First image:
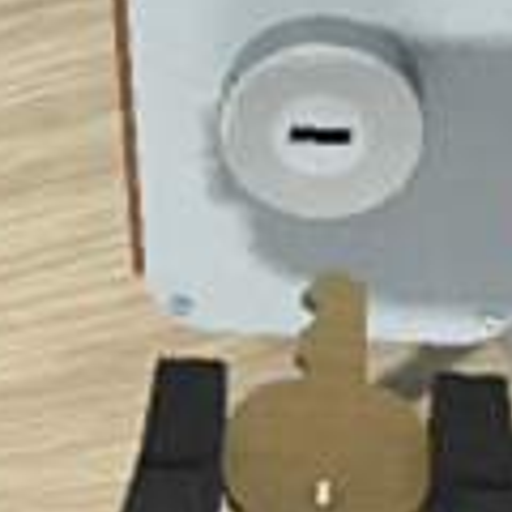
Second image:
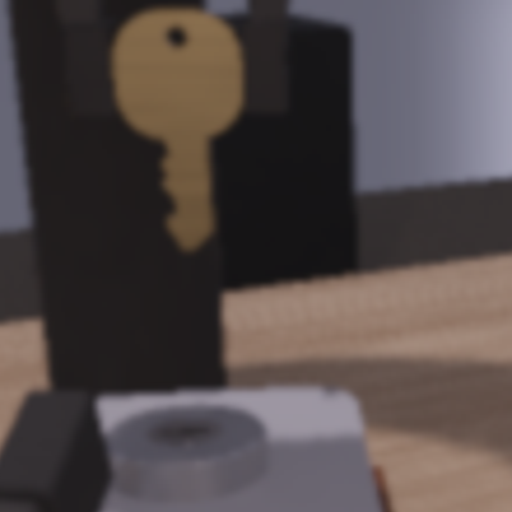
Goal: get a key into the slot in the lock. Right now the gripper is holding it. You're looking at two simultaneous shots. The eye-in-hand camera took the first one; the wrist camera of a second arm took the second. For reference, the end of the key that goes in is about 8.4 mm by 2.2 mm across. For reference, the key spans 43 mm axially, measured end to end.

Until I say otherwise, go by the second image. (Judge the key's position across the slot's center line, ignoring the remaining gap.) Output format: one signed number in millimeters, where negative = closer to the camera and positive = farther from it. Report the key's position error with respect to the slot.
2.2
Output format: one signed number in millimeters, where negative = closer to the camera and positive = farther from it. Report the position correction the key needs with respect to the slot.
-2.2
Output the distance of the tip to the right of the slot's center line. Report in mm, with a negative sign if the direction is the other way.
3.3
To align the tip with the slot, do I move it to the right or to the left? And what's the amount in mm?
Left, 3.3 mm
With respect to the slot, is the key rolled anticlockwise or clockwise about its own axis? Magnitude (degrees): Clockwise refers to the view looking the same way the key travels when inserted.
0°
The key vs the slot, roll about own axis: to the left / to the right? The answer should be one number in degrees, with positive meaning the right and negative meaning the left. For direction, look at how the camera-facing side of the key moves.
0
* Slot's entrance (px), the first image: x=320, y=135
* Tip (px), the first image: x=333, y=277
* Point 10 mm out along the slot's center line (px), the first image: x=317, y=174
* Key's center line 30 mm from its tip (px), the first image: x=326, y=450
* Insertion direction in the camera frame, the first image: [0.11, -0.65, 0.75]
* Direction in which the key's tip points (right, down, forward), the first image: [0.10, -0.65, 0.75]
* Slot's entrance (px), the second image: x=185, y=431
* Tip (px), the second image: x=189, y=246
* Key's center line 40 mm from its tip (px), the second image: x=176, y=25
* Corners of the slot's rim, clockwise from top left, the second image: x=161, y=430, x=209, y=427, x=209, y=433, x=160, y=436
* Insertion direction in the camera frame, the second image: [0.01, 0.94, 0.33]
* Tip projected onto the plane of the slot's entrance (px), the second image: x=201, y=426
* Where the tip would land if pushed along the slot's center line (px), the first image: x=342, y=122
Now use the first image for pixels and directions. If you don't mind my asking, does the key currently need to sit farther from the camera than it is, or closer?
farther
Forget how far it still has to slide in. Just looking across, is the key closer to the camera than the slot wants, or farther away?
closer
